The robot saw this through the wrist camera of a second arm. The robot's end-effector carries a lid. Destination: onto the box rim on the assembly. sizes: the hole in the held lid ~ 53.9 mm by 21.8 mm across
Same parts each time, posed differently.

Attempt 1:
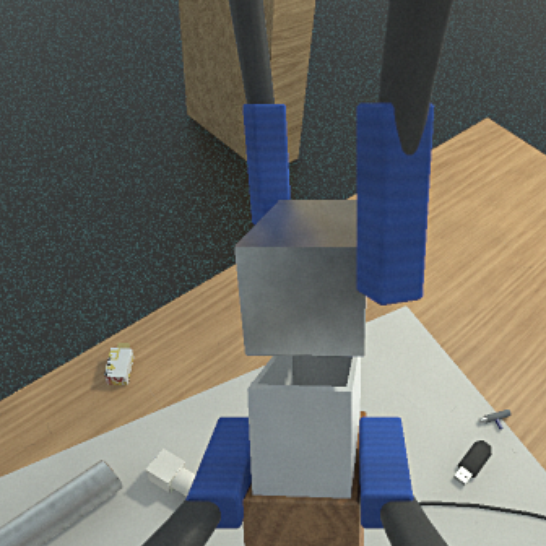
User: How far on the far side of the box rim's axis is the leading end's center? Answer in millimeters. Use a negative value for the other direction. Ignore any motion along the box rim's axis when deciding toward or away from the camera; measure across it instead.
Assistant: 4
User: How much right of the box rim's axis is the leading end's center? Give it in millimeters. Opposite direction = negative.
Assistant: 1
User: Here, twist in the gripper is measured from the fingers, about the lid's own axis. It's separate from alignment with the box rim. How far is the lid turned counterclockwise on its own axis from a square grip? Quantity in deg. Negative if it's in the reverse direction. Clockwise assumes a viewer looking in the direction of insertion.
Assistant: -27
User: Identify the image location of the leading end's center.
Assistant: (317, 310)
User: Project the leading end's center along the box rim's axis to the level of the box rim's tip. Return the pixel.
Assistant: (317, 353)
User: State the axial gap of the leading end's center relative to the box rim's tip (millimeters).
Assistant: 11

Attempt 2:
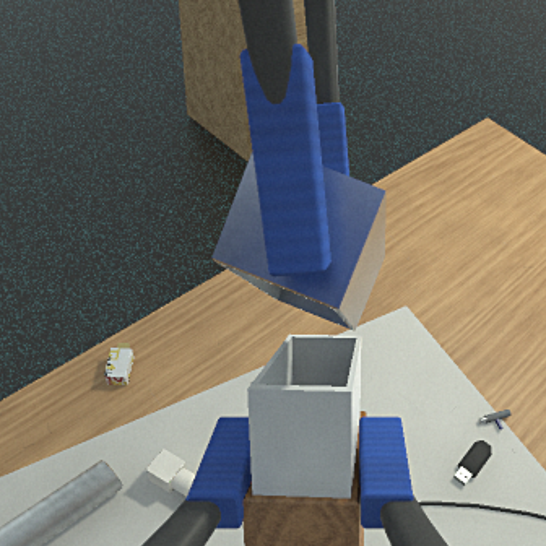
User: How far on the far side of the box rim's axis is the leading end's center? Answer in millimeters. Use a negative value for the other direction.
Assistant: -7
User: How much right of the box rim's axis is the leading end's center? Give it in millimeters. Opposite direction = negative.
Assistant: -3
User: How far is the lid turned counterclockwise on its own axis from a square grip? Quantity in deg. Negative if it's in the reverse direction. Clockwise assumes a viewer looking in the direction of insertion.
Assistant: -7
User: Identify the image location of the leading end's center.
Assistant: (299, 303)
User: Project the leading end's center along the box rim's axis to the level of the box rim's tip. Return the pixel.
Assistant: (300, 364)
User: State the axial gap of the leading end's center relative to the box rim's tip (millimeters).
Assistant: 14

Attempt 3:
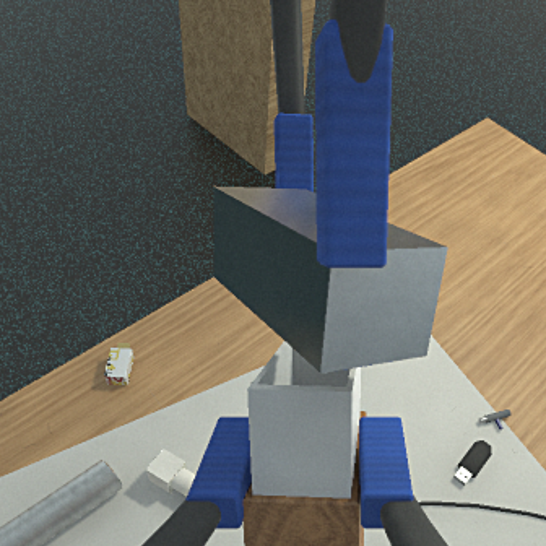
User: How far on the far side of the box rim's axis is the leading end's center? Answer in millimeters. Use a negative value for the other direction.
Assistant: -8
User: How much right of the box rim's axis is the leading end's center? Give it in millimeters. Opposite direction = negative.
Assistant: -2
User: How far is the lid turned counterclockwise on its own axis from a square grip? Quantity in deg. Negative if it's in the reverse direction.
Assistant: 20
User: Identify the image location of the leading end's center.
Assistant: (307, 313)
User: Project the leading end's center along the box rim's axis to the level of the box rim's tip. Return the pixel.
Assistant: (308, 365)
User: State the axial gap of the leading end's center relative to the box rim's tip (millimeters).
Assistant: 12

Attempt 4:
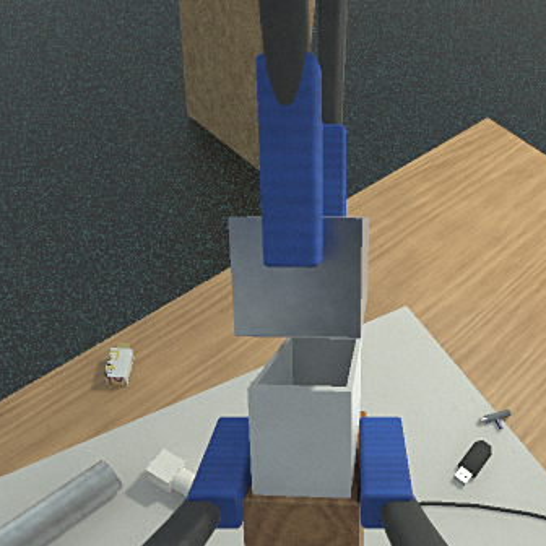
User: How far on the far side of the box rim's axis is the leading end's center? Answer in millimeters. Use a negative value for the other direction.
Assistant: 0
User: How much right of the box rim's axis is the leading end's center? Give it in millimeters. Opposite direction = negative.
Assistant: 0
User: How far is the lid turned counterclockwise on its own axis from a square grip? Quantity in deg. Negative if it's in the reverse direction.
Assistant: 0
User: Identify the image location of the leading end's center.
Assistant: (314, 313)
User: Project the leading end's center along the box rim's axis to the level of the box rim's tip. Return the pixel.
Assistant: (314, 357)
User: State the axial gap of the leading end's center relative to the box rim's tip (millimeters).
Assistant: 11

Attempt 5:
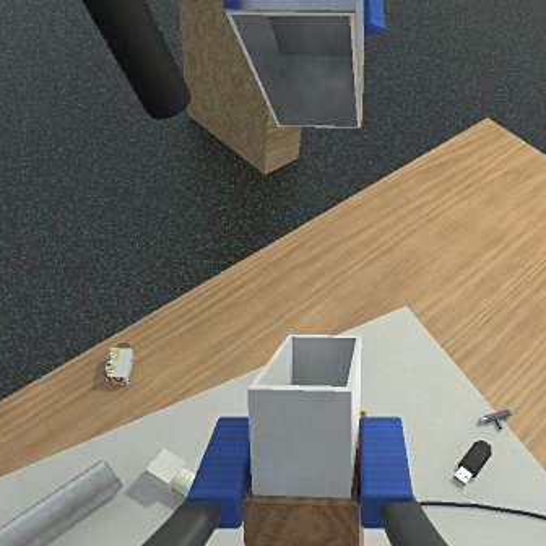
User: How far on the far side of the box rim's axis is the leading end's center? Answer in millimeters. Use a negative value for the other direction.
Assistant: 12
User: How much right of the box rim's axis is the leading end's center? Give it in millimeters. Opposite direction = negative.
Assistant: -1
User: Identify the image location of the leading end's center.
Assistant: (307, 82)
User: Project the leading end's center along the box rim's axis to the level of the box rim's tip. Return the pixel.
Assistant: (310, 346)
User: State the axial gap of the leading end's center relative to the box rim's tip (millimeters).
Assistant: 63

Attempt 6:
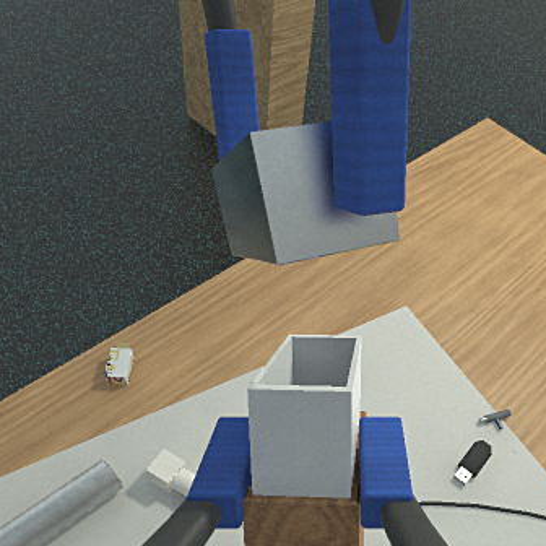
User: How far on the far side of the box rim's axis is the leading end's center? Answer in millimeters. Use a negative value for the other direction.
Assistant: -1
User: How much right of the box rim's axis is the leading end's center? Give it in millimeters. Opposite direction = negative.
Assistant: -3
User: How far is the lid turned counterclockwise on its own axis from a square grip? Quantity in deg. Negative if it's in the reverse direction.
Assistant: -7
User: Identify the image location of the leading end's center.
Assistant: (301, 249)
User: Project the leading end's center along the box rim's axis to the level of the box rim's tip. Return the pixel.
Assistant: (303, 358)
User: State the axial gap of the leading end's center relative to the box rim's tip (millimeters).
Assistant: 26

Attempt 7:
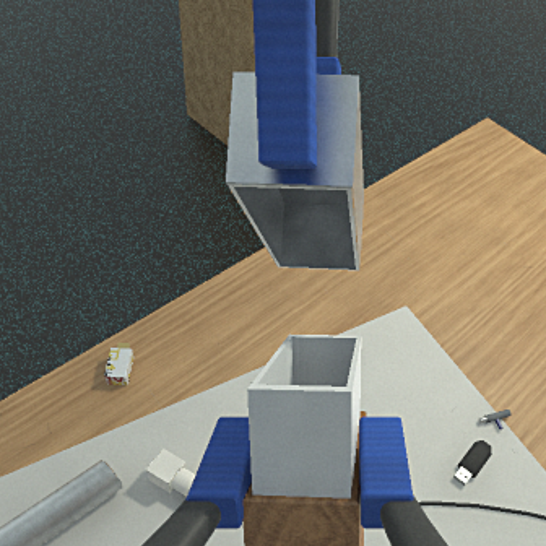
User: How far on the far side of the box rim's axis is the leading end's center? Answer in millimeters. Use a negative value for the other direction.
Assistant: 6
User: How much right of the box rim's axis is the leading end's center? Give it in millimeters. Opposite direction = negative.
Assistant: -2
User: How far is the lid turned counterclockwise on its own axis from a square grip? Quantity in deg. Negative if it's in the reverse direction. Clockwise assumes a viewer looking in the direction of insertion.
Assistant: 0
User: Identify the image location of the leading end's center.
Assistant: (306, 236)
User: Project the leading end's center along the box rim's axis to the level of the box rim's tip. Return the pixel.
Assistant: (308, 351)
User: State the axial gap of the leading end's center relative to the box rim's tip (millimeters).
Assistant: 28

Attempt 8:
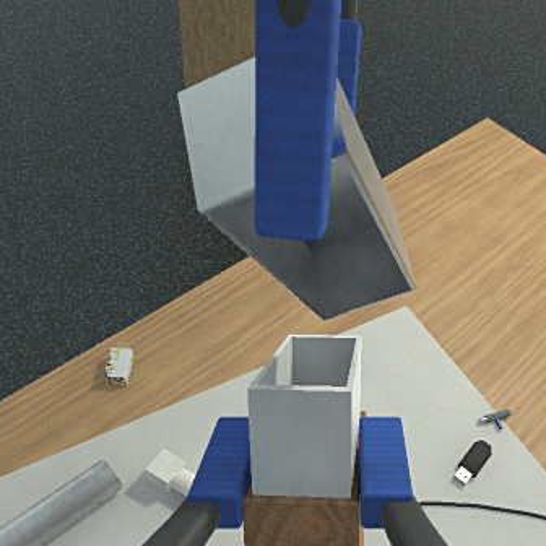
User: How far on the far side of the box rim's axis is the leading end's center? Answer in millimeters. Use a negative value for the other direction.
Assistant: -22
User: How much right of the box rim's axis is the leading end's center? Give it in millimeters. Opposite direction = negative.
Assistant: 4
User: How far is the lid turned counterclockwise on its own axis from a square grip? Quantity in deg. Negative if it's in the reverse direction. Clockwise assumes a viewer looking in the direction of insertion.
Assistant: -2
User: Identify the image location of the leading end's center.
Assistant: (332, 259)
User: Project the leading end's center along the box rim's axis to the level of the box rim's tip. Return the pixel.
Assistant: (332, 384)
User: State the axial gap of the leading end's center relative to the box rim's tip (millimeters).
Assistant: 25
